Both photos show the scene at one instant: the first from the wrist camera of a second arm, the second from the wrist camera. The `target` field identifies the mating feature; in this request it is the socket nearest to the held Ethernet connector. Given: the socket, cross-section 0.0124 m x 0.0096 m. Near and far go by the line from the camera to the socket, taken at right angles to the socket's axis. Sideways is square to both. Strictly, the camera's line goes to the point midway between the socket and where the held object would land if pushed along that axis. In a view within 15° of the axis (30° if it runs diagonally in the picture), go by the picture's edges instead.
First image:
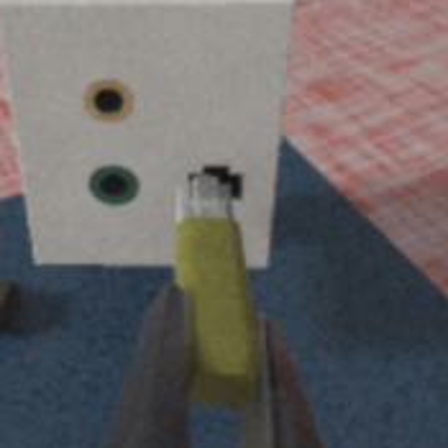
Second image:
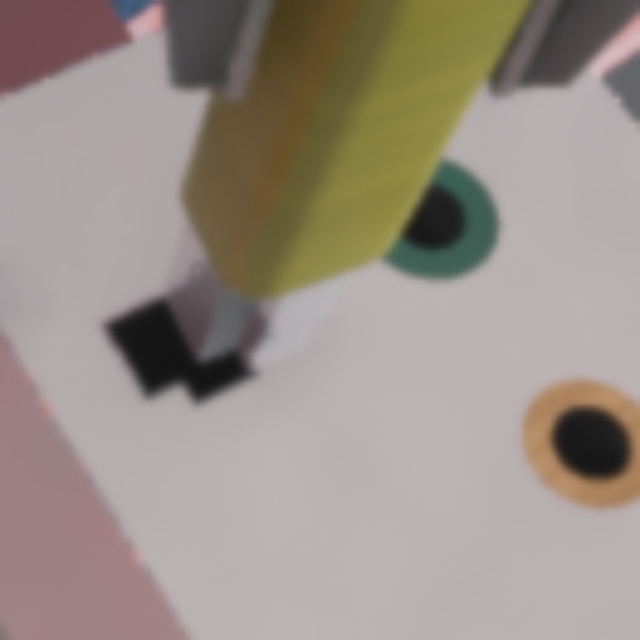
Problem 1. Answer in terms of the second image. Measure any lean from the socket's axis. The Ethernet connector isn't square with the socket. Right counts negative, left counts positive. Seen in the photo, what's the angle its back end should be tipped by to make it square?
-2°

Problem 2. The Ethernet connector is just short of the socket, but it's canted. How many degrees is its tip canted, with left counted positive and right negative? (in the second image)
-2°

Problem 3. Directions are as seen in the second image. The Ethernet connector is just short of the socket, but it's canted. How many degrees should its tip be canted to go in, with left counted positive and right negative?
+2°

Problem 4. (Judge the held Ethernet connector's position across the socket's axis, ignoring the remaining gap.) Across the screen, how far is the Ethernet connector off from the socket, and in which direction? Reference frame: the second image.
3.2 mm to the right

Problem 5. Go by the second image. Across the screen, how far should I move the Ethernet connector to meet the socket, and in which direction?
3.2 mm to the left

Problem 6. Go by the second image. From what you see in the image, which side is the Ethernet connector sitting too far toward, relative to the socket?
The right

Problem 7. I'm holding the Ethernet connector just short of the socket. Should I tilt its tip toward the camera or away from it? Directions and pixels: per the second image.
Toward the camera.

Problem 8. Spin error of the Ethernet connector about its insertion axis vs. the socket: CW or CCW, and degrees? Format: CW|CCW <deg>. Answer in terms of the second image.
CW 7

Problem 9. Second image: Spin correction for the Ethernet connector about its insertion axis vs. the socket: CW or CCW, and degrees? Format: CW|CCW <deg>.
CCW 7
